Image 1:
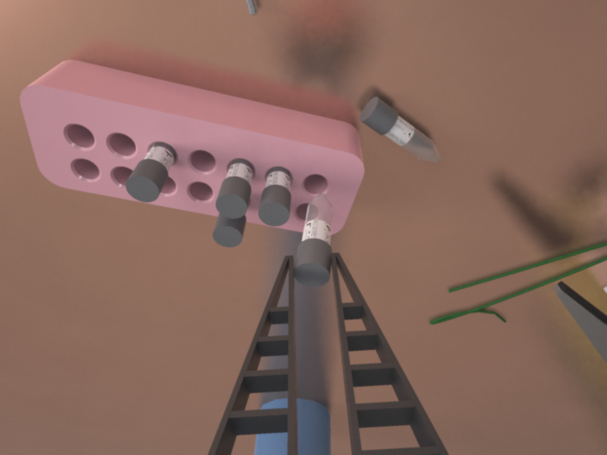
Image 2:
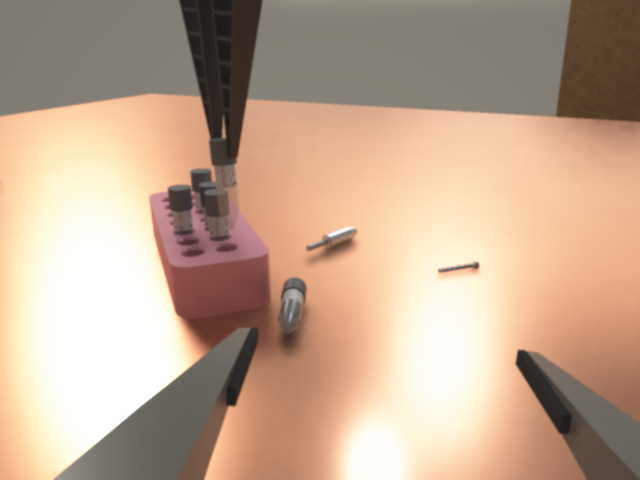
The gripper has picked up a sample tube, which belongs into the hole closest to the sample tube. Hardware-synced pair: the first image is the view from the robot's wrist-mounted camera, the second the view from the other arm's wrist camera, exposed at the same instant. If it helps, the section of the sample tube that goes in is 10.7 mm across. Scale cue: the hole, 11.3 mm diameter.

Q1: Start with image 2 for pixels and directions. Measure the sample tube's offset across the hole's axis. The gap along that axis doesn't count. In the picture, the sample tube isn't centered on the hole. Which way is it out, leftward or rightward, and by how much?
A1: Rightward, 3.6 mm
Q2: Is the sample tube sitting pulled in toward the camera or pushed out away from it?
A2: Pulled in toward the camera, 1.5 mm.
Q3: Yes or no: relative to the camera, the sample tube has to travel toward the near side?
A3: No
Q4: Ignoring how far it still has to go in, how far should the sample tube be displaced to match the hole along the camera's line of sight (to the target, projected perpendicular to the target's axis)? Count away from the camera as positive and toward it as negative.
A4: +1.5 mm
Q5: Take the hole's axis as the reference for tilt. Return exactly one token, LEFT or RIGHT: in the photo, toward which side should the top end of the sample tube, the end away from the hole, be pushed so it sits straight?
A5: RIGHT
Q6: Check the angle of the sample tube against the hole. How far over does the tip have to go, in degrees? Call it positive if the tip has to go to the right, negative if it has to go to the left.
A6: -2°
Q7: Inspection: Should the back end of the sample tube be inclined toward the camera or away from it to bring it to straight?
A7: The back end should be inclined 4° toward the camera.
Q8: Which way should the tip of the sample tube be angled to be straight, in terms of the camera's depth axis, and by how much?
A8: Away from the camera, 4°
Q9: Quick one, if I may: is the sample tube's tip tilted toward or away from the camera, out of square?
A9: Toward
